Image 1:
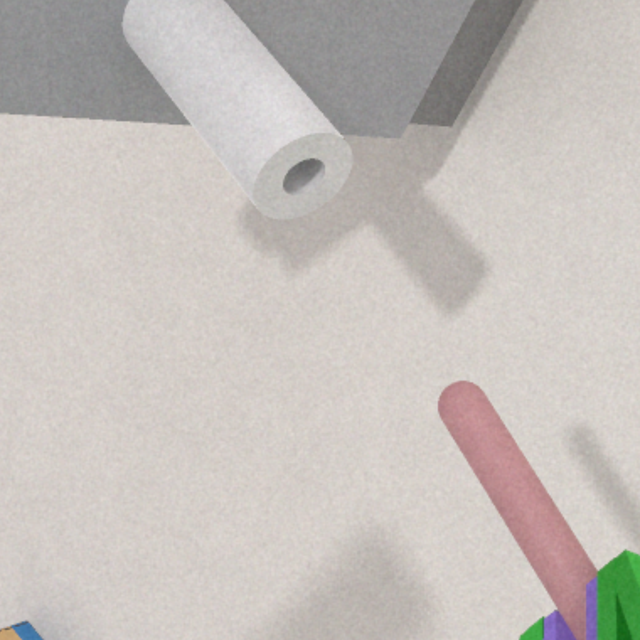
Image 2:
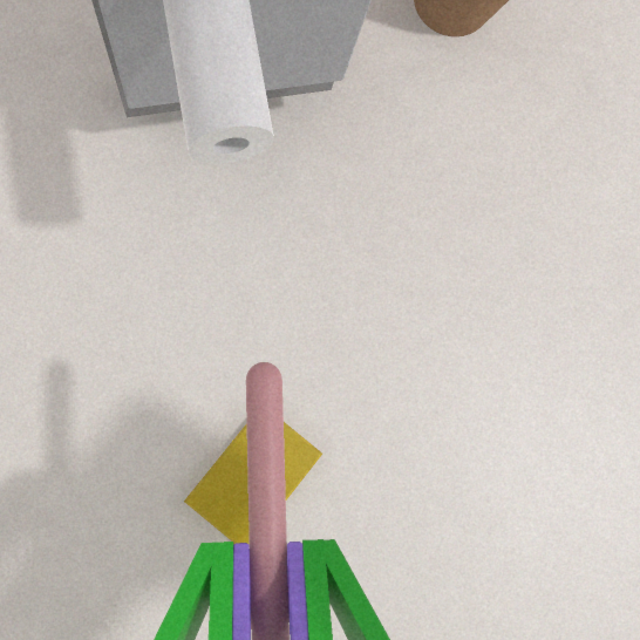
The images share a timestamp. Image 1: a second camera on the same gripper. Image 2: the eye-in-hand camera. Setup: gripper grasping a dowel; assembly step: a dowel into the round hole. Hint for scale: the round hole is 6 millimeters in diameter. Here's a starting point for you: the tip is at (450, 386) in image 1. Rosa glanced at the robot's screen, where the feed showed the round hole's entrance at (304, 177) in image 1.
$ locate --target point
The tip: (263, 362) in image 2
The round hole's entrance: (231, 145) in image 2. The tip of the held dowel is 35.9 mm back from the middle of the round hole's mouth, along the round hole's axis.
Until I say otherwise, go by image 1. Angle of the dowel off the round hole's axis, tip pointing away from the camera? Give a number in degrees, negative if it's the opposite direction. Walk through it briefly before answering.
If it were straight, the dowel would be seen about 66° from end-on
It's seen about 72° from end-on
Its tail end leans 72 - 66 = 6° further from the camera, so its tip points nearer to the camera
Final answer: -6
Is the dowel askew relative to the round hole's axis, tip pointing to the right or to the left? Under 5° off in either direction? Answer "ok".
Right
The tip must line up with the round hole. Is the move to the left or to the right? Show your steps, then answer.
Tip at (450, 386), round hole at (304, 177)
Gap along the axis ≈ 35.9 mm
Pushed straight in, it lands at (286, 183)
Its miss has a component of 17.9 px to the left
Scale that way ≈ 7.99 px/mm
Offset = 17.9 / 7.99 = 2.2 mm
Final answer: Right
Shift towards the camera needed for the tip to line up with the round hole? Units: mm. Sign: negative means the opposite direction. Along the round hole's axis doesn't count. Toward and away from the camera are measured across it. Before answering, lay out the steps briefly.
Image 1: tip at (450, 386), round hole at (304, 177)
Image 2: tip at (263, 362), round hole at (231, 145)
Let g be the gap along the axis, d the offset away from image 1's camera, and s the offset to the right in image 1
s ≈ -2.2 mm
In image 1 it looks 27.6 mm out along the axis: 0.79 g + 0.61 d + 0.01 s = 27.6
In image 2 it looks -0.8 mm across the axis (right is positive): -0.69 d + 0.73 s = -0.8
Solving: g = 35.9 mm, d = -1.2 mm
Final answer: -1.2
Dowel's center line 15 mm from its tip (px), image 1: (520, 498)
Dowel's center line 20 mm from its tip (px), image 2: (266, 495)
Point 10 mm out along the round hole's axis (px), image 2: (241, 204)
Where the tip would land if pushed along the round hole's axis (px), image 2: (225, 140)
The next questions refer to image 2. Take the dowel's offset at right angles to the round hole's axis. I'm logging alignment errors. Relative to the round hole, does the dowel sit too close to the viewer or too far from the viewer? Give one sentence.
It sits too close to the viewer.
